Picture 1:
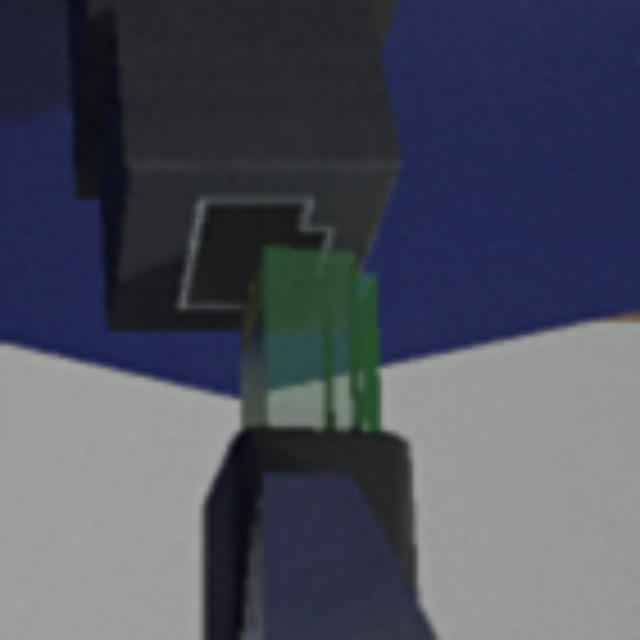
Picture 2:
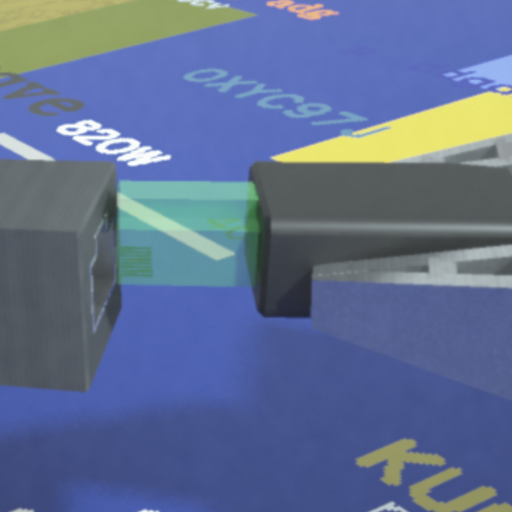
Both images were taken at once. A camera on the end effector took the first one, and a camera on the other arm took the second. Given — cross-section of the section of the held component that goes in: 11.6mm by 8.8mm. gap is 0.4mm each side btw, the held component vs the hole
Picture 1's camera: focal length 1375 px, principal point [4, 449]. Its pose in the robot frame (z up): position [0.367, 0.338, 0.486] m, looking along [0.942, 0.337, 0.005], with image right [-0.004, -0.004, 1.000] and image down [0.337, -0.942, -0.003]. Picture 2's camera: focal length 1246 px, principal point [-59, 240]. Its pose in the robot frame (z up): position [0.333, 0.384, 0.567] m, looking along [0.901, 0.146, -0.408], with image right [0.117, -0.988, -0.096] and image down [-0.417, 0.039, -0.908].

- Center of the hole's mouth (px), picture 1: [242, 256]
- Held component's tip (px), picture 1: [294, 284]
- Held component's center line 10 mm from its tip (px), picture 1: [297, 405]
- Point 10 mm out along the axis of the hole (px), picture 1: [255, 365]
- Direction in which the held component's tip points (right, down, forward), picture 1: [0.05, -0.94, 0.34]
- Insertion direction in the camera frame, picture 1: [0.00, -0.86, 0.51]
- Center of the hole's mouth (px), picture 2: [103, 273]
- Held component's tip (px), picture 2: [116, 234]
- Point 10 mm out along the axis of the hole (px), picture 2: [193, 278]
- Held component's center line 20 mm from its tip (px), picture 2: [300, 237]
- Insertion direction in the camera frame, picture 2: [-0.95, -0.04, 0.32]
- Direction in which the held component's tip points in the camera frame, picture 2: [-0.99, -0.02, 0.13]
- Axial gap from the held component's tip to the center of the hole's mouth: 1 mm
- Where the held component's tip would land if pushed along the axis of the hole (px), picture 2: [104, 234]
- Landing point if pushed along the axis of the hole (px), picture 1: [292, 270]
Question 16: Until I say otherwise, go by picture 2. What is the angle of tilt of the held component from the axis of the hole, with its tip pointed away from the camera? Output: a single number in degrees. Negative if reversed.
-11
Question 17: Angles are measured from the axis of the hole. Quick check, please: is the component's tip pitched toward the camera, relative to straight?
Yes
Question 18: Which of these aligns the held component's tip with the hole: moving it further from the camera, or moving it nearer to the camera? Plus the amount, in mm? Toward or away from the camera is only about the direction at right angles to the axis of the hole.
0 mm
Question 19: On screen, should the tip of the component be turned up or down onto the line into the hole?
up
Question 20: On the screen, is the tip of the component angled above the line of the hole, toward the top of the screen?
No
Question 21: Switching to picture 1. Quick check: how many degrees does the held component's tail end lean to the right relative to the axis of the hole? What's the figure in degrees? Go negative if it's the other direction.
-6
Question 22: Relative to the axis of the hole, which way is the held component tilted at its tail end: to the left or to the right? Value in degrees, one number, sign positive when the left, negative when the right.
6
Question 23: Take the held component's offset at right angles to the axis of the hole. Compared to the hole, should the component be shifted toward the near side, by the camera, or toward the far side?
Toward the near side, 3 mm.
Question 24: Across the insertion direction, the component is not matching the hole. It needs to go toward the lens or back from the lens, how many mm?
Toward the lens, 3 mm.
